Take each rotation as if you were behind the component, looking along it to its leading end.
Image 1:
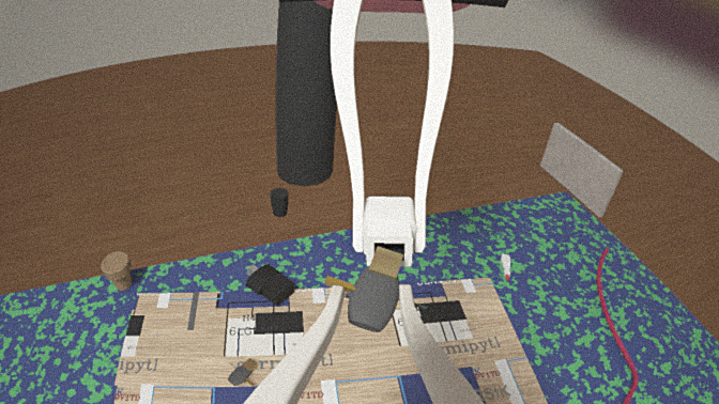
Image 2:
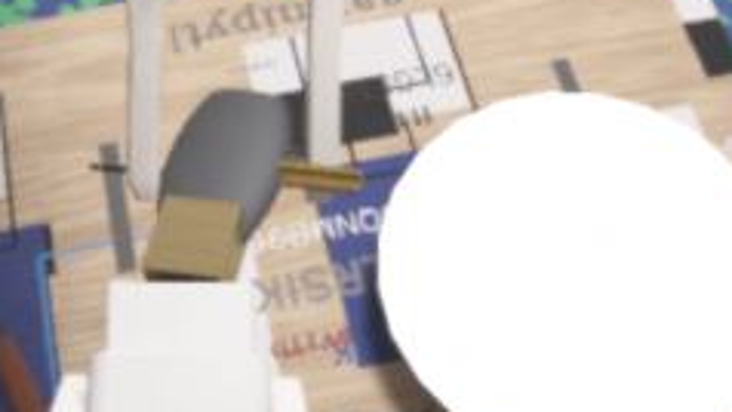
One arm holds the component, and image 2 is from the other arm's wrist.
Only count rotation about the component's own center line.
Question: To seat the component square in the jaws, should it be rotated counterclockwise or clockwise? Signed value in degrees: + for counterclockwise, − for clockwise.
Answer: 10
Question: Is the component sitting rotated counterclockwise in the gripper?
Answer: No
